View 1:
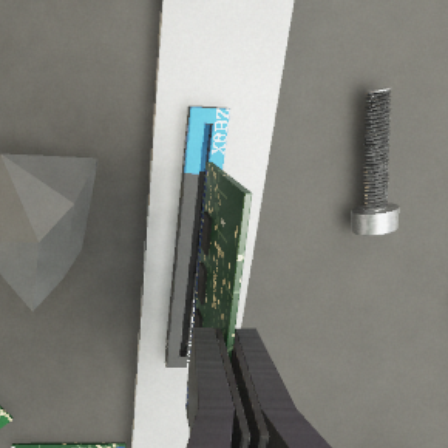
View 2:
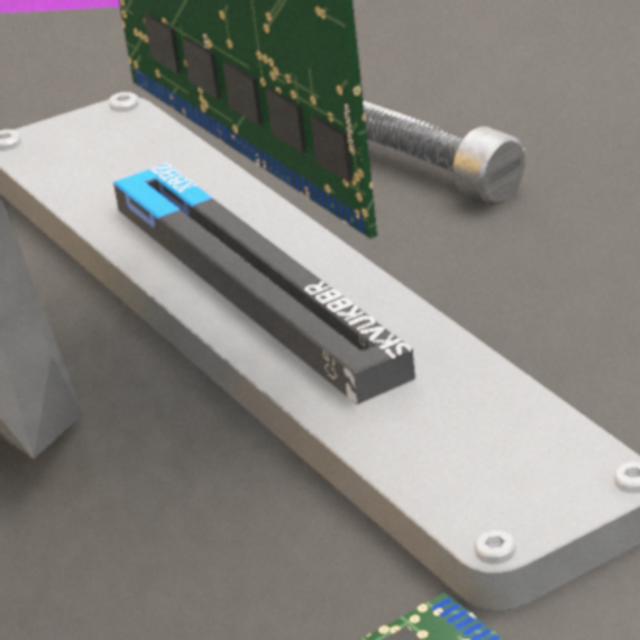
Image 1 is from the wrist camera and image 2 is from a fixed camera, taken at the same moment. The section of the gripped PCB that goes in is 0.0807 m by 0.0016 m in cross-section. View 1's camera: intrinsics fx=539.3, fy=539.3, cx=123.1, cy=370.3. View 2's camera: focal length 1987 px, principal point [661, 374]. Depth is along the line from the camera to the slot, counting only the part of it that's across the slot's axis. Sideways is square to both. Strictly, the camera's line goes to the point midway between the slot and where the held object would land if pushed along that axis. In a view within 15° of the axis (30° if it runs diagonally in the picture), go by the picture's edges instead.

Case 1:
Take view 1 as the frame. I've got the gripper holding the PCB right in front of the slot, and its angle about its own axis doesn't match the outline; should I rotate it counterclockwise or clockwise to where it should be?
Rotate it 2° clockwise.
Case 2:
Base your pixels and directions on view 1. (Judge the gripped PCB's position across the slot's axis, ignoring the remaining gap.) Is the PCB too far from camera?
Yes
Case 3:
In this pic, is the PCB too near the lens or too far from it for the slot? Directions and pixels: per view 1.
Too far
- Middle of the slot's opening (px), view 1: [194, 252]
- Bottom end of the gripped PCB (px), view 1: [197, 298]
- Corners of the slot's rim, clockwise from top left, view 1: [204, 127], [212, 128], [186, 354], [179, 354]
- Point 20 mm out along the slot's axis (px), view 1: [202, 269]
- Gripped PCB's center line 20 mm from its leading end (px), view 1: [206, 322]
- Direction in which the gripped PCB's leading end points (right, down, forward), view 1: [-0.01, -0.46, 0.89]
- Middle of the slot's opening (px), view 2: [252, 257]
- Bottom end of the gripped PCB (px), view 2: [246, 154]
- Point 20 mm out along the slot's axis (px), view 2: [238, 165]
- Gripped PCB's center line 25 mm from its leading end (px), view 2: [228, 26]
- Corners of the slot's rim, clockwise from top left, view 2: [147, 183], [159, 179], [371, 342], [359, 348]
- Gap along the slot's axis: 25.8 mm
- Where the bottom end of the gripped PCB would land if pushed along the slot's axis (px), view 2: [264, 276]
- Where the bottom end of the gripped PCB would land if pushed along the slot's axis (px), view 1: [187, 273]
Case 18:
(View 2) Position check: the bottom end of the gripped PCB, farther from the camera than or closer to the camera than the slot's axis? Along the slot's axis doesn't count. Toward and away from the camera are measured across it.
Closer
